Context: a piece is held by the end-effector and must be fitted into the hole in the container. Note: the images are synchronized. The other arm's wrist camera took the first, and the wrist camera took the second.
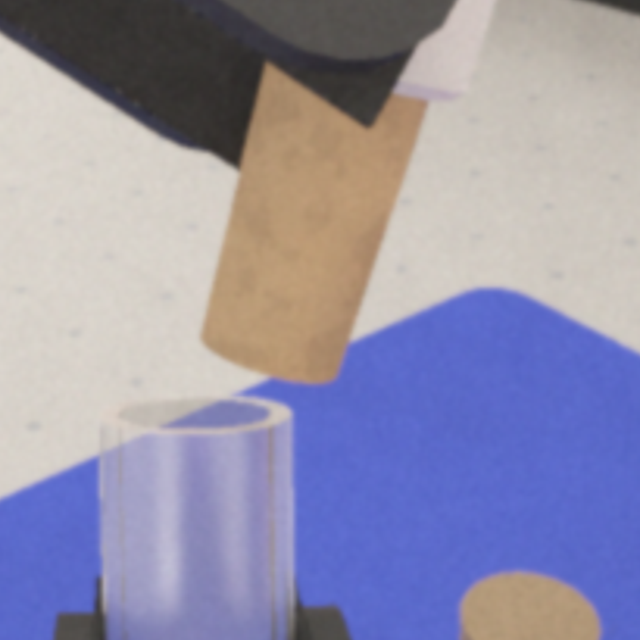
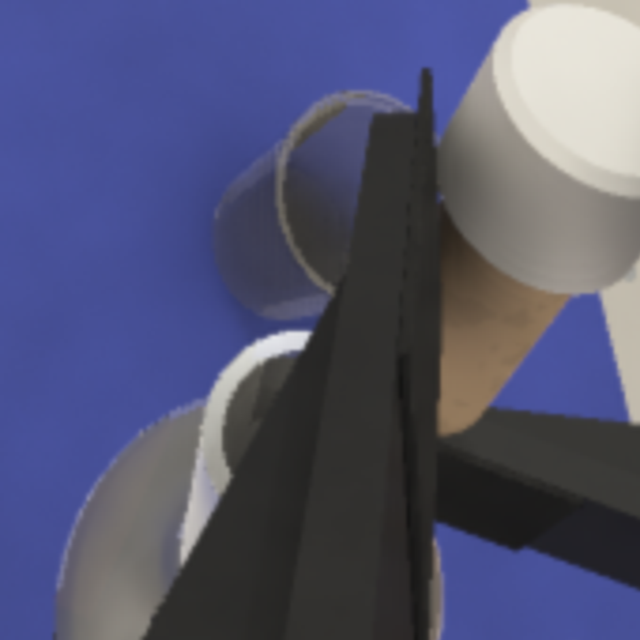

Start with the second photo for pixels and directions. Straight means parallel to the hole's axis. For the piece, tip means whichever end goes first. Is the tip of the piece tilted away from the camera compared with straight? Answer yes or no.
no
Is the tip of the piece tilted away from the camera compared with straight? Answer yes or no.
no
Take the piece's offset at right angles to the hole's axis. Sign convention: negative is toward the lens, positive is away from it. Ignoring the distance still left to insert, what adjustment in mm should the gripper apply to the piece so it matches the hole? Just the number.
-6
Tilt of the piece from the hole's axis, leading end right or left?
left
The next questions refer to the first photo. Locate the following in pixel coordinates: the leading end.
(268, 354)
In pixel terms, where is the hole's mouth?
(194, 413)
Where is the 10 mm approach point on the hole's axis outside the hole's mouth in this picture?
(192, 299)
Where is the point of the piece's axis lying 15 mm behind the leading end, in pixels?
(320, 175)
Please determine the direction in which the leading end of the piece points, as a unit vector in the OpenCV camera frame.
[-0.24, 0.94, 0.23]
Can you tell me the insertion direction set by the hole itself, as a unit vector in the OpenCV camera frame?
[0.03, 1.00, 0.08]
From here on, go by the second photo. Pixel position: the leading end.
(427, 368)
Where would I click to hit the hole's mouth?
(301, 431)
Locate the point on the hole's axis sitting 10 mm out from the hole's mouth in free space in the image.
(314, 389)
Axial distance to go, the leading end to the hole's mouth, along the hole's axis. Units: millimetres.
6 mm
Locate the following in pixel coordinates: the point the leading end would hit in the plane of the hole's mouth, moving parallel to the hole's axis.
(416, 395)
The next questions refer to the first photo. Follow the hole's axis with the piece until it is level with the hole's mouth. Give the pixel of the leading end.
(269, 433)
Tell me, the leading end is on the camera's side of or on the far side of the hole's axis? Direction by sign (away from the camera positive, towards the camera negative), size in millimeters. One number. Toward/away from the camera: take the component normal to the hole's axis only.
-8
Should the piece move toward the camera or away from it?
away
